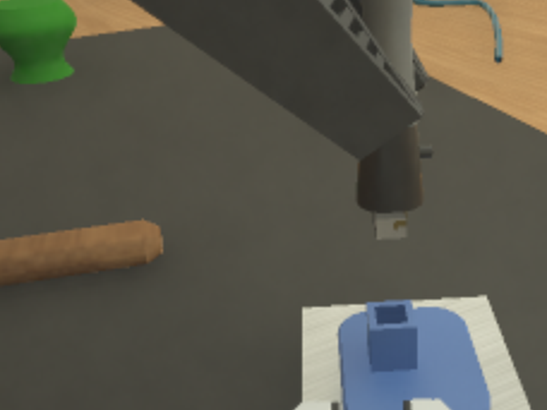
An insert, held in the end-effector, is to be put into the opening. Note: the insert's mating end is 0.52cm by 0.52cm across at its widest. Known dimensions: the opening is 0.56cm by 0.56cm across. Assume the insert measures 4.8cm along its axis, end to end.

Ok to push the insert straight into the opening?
Yes. It's lined up and straight, so push it straight in.
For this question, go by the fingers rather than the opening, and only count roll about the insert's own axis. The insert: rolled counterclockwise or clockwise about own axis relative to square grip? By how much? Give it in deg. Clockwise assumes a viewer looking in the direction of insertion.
Unclear from this view: somewhere between 17 degrees clockwise and 17 degrees counterclockwise. A closer look or another angle would help.
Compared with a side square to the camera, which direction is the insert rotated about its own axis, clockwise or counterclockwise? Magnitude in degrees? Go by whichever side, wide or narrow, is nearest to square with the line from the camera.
Can't tell exactly from this view: somewhere between 5 degrees clockwise and 29 degrees counterclockwise. A closer look or another angle would help.
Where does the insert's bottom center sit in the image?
(390, 231)
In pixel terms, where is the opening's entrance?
(391, 314)
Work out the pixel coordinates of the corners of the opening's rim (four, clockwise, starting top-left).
(374, 306), (404, 304), (408, 322), (377, 324)
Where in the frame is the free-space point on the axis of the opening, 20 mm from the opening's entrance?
(389, 216)
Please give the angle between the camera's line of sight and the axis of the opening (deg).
55
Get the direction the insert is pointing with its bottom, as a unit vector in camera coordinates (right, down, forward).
[0.03, 0.89, 0.46]
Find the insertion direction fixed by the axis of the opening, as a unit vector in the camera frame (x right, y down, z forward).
[0.03, 0.89, 0.45]
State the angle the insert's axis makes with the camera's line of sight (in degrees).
61
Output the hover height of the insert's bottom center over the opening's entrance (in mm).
17.1
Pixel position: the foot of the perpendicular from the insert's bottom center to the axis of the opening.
(389, 231)
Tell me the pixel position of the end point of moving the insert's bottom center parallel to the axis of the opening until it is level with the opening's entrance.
(391, 314)
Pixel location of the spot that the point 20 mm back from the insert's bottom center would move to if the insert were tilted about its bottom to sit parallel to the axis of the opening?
(388, 120)
